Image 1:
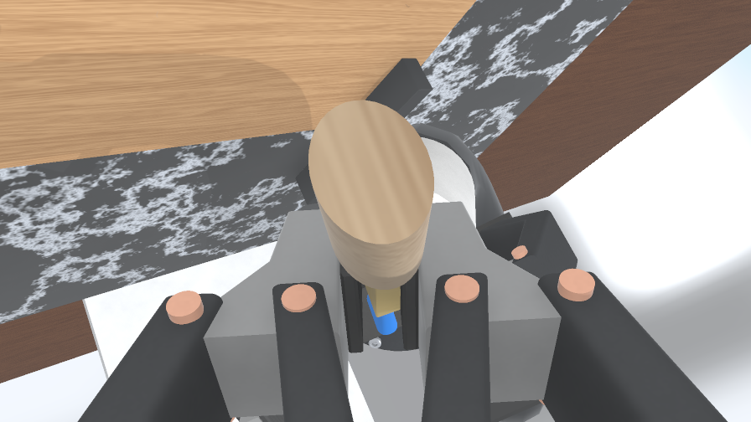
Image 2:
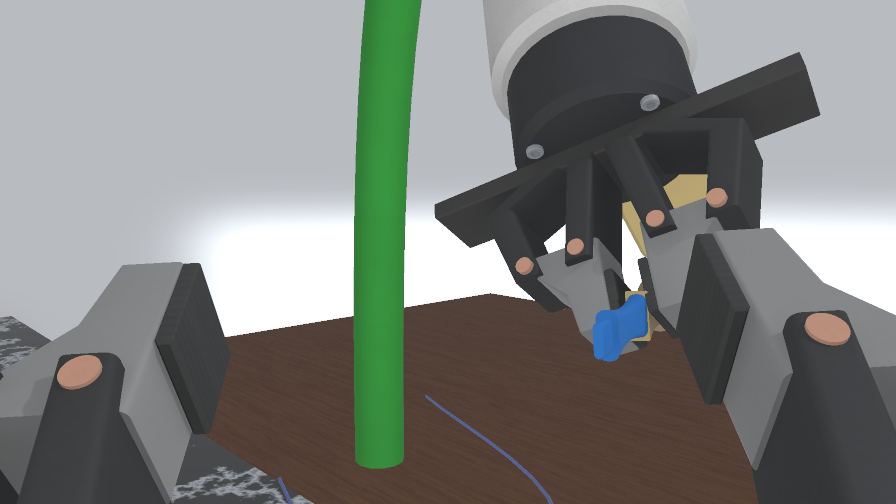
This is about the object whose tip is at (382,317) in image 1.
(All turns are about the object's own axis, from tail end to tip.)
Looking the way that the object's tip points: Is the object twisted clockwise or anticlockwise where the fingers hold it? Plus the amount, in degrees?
16 degrees anticlockwise
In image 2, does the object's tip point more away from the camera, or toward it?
Toward
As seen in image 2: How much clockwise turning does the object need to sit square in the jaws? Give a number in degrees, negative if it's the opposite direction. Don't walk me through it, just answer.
-16
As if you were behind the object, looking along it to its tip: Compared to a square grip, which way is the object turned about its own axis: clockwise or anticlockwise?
Anticlockwise
